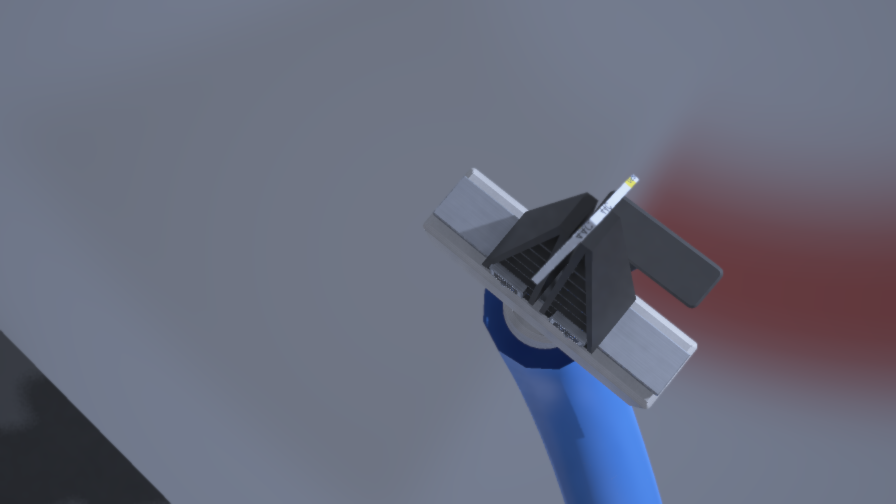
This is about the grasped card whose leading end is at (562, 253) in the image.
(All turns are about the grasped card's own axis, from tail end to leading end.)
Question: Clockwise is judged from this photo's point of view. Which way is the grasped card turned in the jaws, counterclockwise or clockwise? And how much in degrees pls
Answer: Clockwise, 6 deg
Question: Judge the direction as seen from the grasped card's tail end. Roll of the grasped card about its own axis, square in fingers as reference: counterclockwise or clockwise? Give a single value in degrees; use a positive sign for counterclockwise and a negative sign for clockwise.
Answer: 6
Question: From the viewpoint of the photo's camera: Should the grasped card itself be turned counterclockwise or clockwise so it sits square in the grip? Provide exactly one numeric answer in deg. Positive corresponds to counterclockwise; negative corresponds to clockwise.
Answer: 6
